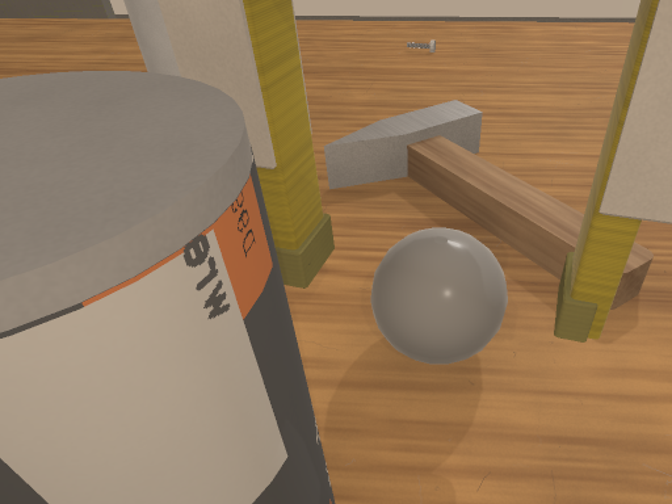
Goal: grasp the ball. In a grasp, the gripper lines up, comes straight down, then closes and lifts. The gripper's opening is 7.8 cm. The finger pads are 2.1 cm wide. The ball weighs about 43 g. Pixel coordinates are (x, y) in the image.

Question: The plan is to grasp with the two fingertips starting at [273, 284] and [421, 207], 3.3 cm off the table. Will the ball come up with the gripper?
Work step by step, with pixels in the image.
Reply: Way in: clear.
Between the pads: nothing. They close 0.7 cm to the side of it.
Answer: No
